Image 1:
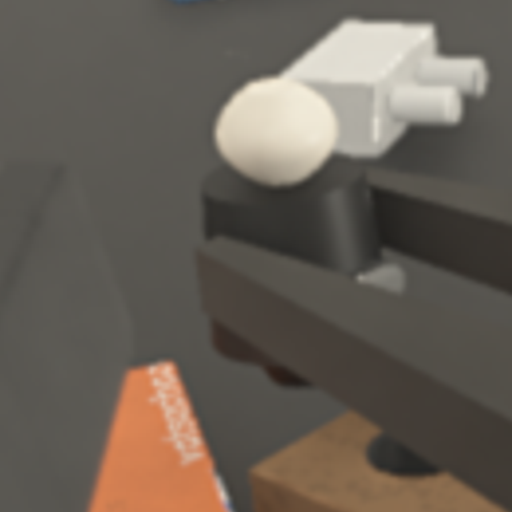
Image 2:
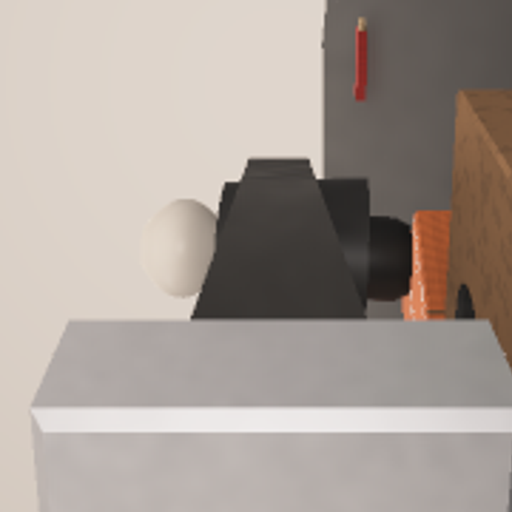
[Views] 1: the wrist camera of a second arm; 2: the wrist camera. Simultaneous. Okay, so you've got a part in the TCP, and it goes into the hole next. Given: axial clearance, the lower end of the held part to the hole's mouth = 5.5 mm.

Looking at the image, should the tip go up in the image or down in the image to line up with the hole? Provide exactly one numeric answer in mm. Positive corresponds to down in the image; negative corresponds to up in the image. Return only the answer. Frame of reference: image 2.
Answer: 13.1
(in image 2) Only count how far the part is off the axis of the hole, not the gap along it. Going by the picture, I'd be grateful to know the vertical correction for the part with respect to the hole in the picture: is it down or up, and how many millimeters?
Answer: Down, 13.1 mm
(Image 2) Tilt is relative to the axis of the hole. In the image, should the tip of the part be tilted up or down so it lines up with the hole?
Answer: up
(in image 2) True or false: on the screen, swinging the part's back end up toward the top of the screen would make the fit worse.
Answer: True
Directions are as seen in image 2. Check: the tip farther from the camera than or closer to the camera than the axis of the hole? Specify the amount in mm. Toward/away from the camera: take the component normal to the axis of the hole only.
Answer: 21.0 mm farther
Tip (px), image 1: [309, 371]
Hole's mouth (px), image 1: [422, 447]
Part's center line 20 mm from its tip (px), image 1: [294, 256]
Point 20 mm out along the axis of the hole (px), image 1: [411, 333]
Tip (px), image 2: [409, 259]
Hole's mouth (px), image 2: [466, 342]
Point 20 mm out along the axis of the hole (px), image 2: [333, 341]
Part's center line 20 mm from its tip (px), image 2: [297, 253]
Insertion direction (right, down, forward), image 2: [1.00, 0.00, -0.02]
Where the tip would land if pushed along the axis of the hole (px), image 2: [439, 259]
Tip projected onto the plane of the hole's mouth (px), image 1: [313, 401]
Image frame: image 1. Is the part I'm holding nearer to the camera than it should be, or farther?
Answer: It's farther than it should be.
